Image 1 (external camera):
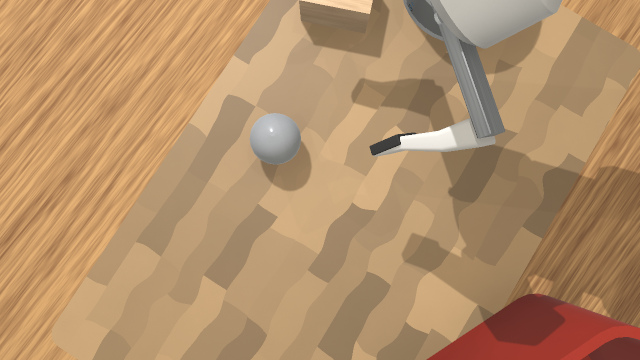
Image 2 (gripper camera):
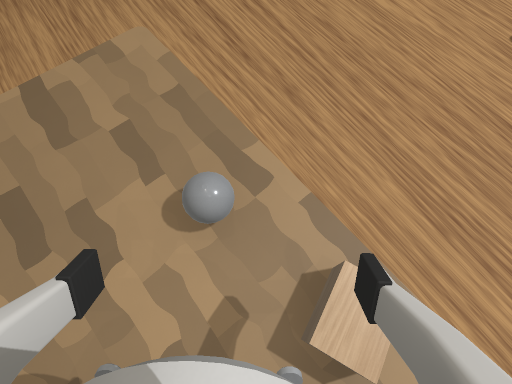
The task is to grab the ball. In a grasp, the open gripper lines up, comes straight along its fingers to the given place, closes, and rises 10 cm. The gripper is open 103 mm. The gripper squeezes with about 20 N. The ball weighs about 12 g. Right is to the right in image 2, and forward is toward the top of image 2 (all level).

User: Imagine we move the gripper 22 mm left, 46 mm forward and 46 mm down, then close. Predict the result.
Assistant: It slips out of the fingers as they lift.

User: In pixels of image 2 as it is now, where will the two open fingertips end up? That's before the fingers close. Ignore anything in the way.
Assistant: (118, 203) and (286, 206)

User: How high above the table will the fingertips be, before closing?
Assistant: 26 mm

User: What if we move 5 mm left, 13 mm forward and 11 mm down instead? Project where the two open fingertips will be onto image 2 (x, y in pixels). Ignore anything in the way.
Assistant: (109, 242) and (333, 245)

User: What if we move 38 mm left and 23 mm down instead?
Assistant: (45, 275) and (261, 278)

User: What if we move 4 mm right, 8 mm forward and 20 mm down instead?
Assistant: (134, 258) and (349, 261)

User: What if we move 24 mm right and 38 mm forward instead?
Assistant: (171, 183) and (396, 187)
